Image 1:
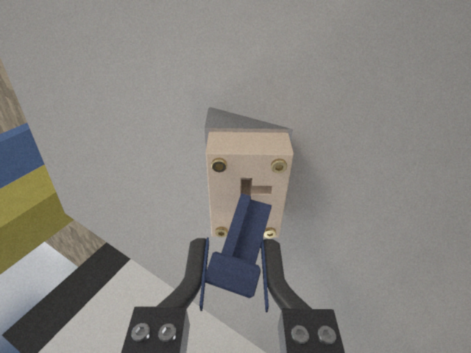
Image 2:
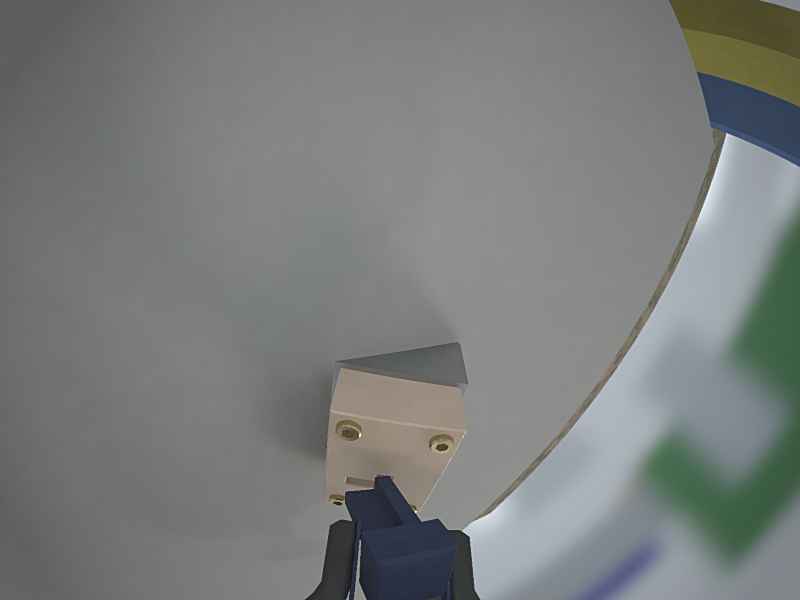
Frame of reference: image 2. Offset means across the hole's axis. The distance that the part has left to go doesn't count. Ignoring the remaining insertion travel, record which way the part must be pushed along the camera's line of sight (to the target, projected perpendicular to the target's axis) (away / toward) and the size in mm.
Away, 2.2 mm
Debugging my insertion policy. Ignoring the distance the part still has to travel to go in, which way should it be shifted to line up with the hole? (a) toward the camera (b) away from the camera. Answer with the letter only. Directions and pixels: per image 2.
b
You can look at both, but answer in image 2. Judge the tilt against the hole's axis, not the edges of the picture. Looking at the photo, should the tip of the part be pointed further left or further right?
It should be pointed further right.
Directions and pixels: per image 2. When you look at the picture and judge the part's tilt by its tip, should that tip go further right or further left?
The tip should go further right.
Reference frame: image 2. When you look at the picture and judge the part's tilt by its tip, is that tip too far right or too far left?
The tip is too far left.
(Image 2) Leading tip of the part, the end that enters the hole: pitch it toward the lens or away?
Toward the lens
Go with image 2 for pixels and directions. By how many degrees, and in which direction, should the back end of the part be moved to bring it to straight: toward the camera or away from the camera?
28°, away from the camera
